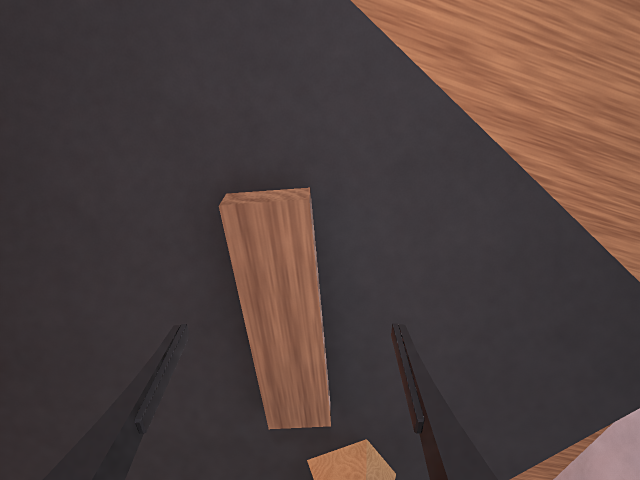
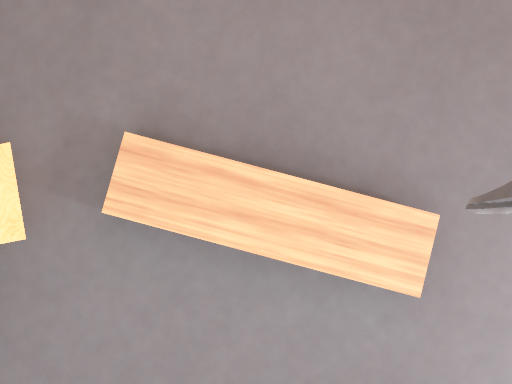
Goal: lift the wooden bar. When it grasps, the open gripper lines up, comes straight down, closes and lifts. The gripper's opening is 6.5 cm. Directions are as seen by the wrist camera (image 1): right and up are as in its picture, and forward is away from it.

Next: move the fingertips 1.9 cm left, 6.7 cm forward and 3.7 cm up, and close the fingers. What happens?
It's held firmly, and lifts cleanly.
